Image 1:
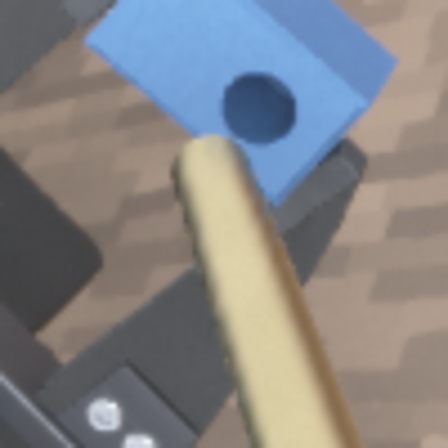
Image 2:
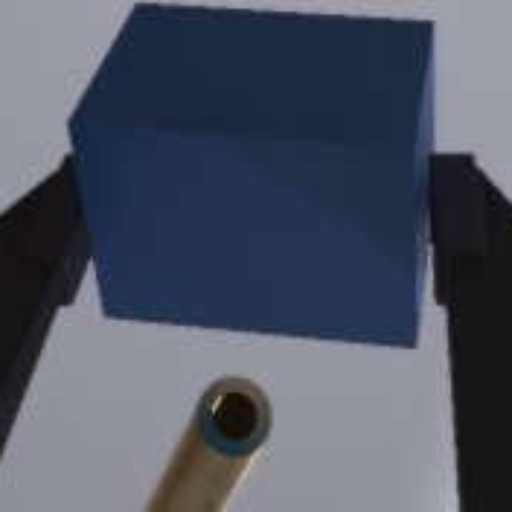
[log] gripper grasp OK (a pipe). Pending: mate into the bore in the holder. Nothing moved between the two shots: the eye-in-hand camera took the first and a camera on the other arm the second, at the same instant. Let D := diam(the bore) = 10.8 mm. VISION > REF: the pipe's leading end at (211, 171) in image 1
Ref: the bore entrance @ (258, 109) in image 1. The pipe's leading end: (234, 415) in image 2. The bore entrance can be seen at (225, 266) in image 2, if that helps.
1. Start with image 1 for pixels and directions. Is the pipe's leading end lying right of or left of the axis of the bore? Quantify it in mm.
1 mm left
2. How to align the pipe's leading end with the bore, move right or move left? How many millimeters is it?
1 mm right
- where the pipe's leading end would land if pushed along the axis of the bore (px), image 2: (217, 274)
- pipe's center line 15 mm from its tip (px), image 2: (207, 463)
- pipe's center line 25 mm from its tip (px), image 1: (242, 260)
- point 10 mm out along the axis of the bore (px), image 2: (231, 323)
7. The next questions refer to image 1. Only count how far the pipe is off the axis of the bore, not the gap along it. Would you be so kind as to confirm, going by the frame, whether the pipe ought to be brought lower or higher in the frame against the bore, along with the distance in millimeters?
Higher, 1 mm
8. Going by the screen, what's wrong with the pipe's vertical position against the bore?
It's low
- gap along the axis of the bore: 26 mm
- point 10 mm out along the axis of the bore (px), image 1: (242, 128)
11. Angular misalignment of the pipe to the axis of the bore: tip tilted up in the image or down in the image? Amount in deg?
9° up
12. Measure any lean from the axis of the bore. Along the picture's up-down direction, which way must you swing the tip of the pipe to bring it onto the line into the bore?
Downward
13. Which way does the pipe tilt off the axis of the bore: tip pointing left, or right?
left
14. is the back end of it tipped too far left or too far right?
right
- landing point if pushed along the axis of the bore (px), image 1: (255, 119)
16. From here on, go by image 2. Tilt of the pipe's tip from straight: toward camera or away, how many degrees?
Toward, 16°
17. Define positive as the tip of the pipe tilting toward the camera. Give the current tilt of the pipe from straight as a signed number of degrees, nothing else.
16
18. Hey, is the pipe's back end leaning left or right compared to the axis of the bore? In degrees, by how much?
17° left
